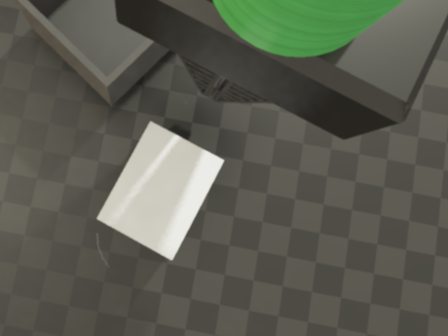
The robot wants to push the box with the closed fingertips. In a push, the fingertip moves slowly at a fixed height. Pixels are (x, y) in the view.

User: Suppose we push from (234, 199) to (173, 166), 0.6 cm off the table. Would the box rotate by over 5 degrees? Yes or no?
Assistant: Yes

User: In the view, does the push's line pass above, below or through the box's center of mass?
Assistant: Above it

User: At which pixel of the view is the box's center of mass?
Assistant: (159, 190)

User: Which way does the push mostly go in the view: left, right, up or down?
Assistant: left
